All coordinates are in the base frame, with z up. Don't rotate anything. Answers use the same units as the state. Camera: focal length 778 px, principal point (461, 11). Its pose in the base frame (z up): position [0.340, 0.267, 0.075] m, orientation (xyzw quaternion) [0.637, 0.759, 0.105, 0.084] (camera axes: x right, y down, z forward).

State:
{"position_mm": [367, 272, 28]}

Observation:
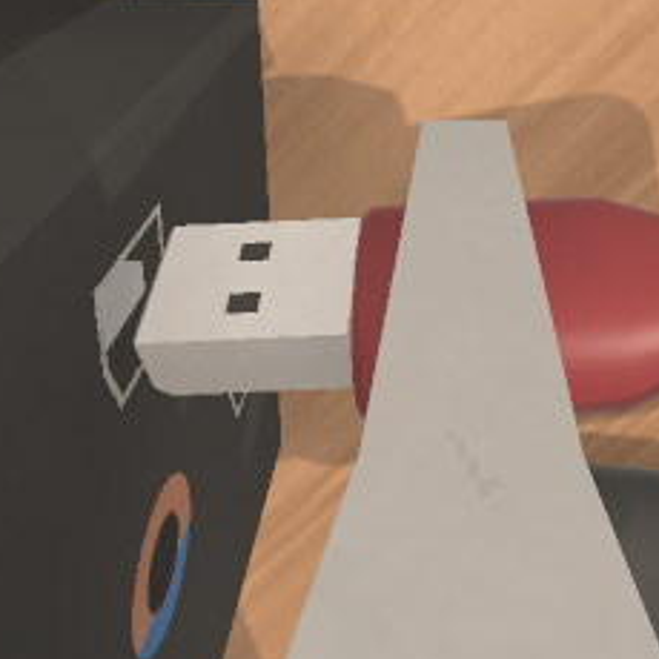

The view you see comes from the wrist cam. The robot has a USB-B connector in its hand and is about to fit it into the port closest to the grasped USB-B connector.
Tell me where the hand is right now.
[367, 272, 28]
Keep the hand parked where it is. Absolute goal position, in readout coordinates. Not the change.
[367, 272, 28]
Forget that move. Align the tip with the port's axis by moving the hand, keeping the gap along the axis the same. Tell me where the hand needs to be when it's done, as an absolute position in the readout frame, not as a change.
[367, 272, 28]
